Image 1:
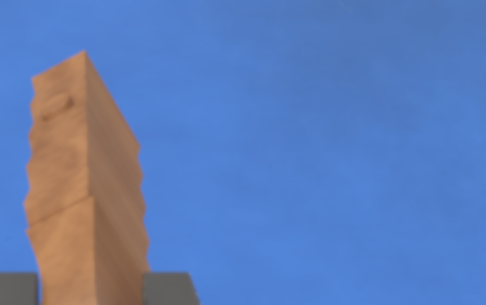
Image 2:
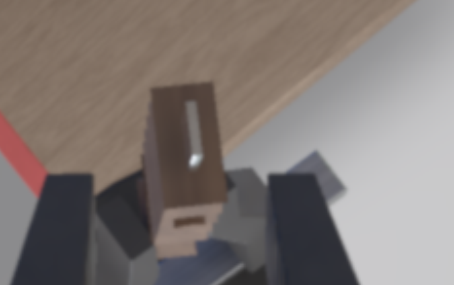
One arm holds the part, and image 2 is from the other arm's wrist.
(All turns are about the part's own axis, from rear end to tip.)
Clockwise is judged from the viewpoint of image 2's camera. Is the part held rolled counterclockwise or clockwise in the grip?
Clockwise
